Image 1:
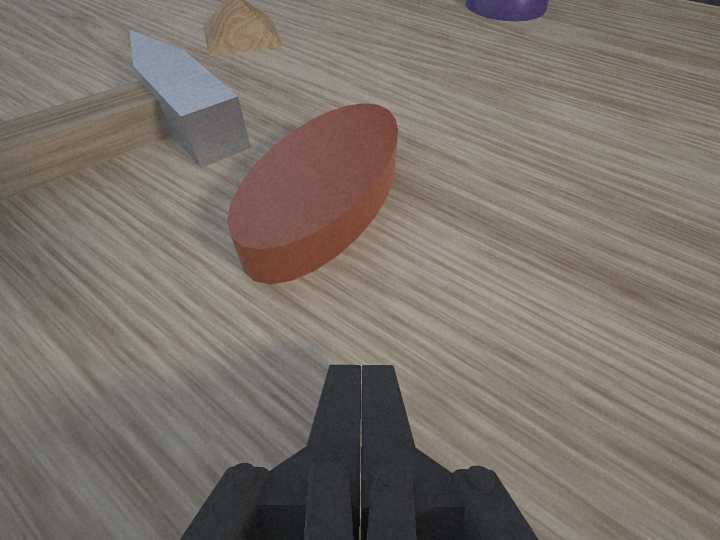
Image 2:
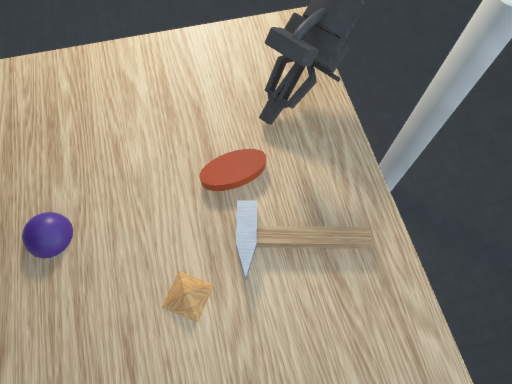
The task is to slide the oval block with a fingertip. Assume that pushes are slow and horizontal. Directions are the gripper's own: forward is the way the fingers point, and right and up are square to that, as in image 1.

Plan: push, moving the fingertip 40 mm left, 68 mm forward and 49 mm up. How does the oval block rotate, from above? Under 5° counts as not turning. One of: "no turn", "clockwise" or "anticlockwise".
clockwise

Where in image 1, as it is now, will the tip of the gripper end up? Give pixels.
[266, 197]

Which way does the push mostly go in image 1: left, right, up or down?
up

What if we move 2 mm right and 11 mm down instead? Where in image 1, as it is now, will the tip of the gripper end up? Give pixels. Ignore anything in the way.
[367, 431]

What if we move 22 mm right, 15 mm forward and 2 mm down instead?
[431, 375]

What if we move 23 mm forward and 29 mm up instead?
[362, 275]

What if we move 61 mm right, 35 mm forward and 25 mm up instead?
[538, 276]
